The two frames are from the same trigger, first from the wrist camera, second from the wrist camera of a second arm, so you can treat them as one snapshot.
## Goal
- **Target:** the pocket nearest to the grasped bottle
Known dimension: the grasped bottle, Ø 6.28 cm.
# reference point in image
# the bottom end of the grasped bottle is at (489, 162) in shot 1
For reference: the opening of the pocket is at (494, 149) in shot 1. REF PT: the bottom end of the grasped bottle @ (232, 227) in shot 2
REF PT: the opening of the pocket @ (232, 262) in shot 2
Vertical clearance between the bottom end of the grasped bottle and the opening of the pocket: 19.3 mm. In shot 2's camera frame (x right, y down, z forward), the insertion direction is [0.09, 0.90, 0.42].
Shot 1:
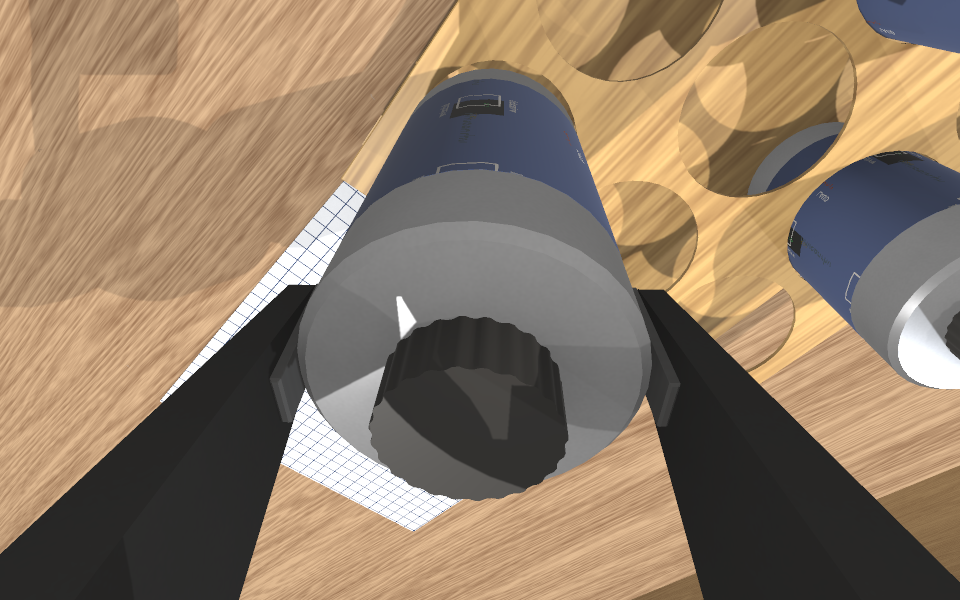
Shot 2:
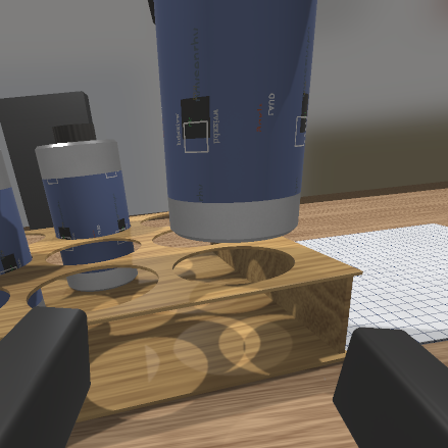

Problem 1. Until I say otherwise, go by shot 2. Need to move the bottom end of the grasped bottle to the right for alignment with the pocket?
no
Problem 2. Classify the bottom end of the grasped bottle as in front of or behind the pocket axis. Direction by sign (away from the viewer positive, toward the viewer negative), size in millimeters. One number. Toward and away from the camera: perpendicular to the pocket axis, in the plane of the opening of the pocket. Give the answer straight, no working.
-2.6
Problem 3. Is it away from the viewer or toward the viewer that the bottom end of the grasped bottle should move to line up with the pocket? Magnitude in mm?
2.6 mm away
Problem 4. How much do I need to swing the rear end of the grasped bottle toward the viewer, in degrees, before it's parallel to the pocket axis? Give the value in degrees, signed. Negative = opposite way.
-0.6
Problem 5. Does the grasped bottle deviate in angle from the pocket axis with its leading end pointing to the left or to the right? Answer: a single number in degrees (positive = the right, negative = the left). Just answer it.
-2.4
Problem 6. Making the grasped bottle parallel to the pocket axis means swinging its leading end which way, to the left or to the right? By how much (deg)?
2.4° right
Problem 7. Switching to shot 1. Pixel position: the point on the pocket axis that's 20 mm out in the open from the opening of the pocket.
(495, 167)
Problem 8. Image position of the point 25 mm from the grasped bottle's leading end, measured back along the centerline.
(487, 189)
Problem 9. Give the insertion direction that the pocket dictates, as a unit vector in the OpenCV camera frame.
[0.00, -0.56, 0.83]
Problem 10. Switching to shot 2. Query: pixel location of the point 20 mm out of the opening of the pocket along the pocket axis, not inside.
(230, 224)
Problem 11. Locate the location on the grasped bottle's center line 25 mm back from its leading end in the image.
(232, 174)
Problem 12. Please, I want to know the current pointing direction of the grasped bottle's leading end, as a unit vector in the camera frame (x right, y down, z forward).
[0.05, 0.90, 0.43]
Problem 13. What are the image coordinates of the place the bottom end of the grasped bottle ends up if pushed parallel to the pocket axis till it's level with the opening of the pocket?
(233, 263)
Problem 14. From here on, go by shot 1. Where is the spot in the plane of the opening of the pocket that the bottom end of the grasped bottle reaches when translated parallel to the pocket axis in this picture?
(489, 145)
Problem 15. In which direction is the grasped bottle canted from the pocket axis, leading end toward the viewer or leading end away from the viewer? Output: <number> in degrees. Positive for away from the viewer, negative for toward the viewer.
-0.6
